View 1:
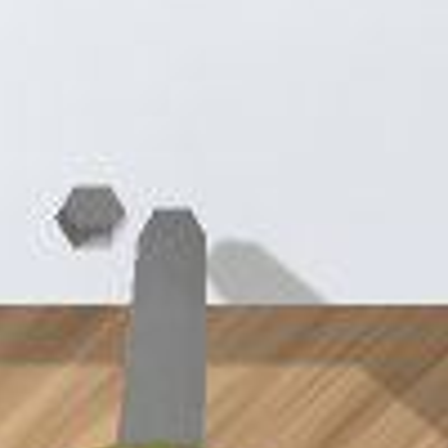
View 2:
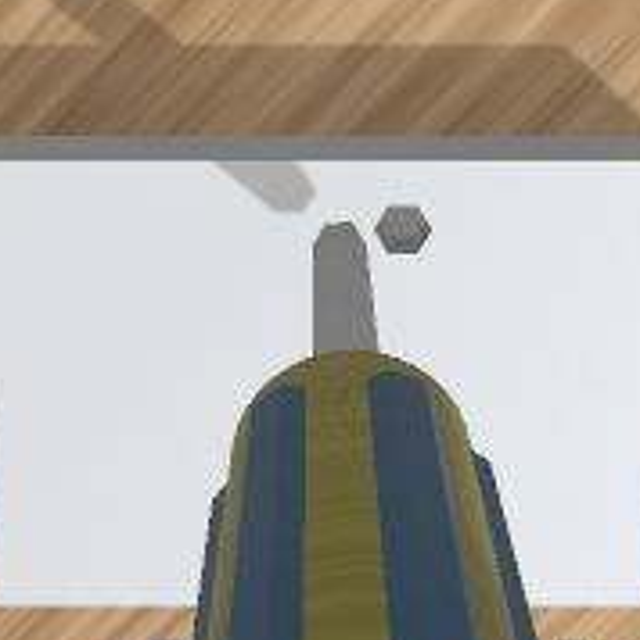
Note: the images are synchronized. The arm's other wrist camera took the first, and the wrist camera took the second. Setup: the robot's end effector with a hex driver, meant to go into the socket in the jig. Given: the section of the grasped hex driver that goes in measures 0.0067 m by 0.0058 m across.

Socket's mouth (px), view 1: (92, 218)
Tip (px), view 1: (172, 235)
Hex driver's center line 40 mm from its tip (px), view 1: (163, 395)
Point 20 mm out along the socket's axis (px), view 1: (88, 281)
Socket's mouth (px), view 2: (402, 229)
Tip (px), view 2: (339, 244)
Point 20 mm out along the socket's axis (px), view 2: (405, 277)
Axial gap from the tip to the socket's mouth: 6.1 mm
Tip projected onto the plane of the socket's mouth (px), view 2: (340, 230)
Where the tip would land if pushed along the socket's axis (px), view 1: (171, 217)
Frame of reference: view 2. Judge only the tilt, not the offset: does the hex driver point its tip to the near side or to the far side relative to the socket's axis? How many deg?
Far side, 1°
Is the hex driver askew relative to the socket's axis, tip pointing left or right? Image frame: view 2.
Left
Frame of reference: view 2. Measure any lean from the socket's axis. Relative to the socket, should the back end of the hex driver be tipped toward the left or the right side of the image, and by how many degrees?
Toward the left side, 2 degrees
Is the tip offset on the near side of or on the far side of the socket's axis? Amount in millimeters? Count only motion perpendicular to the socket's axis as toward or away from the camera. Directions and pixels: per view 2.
Far side, 0.2 mm
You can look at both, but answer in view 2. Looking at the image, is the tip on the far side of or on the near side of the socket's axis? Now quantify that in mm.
Far side, 0.2 mm
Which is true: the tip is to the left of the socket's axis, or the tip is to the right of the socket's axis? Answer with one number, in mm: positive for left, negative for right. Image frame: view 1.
-7.9
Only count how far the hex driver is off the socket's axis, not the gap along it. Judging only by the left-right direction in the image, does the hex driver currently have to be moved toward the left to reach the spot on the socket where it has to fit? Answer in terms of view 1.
Yes
